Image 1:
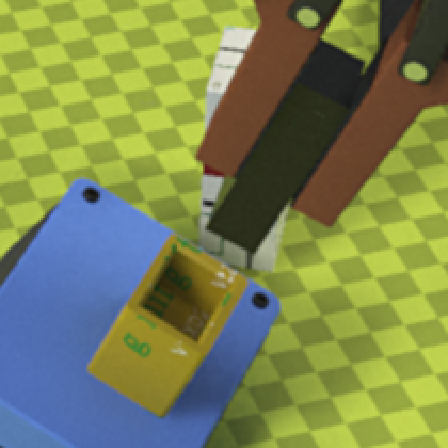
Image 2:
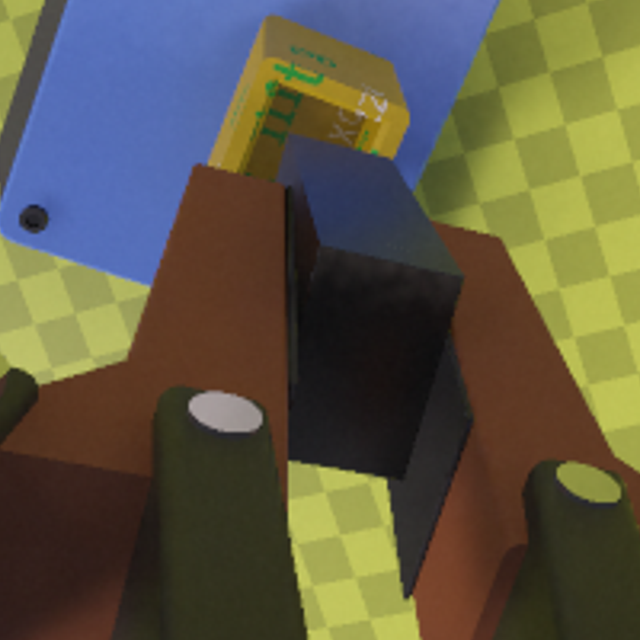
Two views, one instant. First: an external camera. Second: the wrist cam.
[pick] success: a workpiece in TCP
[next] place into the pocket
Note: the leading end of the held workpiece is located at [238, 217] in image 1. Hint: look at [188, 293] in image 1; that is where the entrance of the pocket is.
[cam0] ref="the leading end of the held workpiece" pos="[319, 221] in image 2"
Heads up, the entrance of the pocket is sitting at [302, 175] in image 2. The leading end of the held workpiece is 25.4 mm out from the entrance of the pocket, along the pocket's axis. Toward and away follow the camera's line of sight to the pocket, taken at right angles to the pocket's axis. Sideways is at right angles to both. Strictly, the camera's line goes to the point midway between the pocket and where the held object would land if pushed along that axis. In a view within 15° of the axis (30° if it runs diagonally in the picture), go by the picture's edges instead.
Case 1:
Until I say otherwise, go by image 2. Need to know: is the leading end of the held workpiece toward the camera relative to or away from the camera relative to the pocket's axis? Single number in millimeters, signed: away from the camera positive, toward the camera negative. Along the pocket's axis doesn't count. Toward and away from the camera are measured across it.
-3.2
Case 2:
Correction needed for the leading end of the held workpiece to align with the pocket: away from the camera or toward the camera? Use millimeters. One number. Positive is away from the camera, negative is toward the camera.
3.2
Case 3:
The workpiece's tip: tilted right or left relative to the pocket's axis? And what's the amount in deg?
left, 3°
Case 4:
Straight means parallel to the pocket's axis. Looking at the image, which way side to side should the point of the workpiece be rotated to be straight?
Right
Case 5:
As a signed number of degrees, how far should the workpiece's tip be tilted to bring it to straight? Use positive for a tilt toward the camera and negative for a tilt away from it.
+6°
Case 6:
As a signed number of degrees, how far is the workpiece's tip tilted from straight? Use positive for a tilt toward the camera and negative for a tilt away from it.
-6°
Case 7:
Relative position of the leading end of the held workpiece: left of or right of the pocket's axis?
right
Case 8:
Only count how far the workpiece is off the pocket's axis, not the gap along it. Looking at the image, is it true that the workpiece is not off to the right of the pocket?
No
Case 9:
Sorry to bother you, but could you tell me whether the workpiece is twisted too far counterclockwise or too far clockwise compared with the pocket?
Counterclockwise
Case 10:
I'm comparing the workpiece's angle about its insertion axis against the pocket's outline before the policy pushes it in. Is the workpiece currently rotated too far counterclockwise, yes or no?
Yes.
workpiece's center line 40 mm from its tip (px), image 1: [319, 92]
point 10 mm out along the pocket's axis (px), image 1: [205, 267]
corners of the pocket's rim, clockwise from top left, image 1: [178, 247], [233, 281], [199, 340], [142, 304]
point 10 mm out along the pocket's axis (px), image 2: [303, 201]
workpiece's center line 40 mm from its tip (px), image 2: [355, 341]
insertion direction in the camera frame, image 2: [-0.15, -0.39, 0.91]
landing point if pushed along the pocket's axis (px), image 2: [314, 152]
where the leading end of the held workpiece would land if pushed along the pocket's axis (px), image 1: [195, 284]
